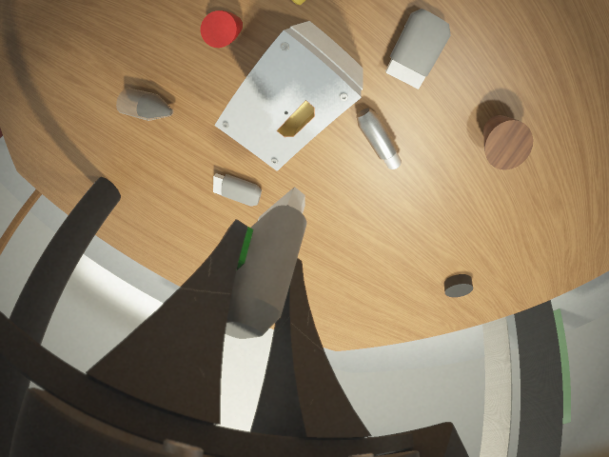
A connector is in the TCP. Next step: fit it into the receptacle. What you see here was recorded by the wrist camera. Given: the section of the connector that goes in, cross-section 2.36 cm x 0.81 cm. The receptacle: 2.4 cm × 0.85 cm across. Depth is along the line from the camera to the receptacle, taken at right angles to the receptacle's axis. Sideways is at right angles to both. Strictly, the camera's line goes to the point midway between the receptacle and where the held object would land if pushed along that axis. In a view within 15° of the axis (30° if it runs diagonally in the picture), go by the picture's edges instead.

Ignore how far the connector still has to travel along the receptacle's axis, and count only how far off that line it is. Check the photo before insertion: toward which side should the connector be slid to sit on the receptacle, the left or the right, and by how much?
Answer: The left, 9 mm

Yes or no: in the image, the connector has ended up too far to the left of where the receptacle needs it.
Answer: No

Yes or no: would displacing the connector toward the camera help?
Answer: Yes

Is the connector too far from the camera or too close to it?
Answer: Too far from the camera, by 9 mm.

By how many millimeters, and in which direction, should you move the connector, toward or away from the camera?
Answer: 9 mm toward the camera

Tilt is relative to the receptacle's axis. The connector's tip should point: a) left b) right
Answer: a

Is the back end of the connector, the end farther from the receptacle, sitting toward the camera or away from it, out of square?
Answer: Toward the camera
